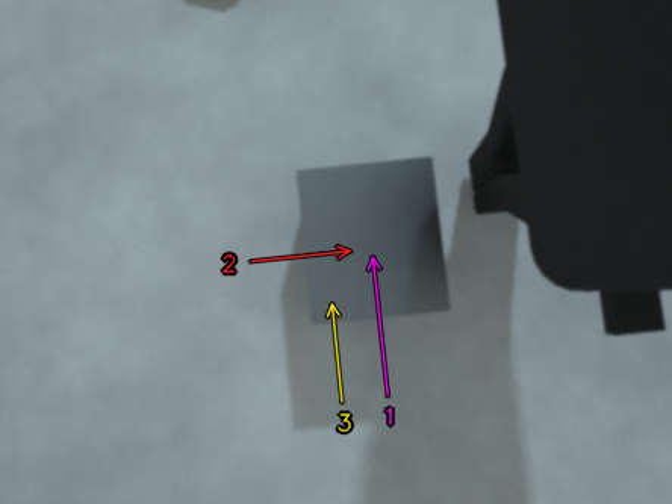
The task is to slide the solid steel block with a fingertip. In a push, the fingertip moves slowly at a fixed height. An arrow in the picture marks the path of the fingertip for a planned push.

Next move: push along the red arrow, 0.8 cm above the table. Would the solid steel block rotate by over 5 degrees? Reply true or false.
false
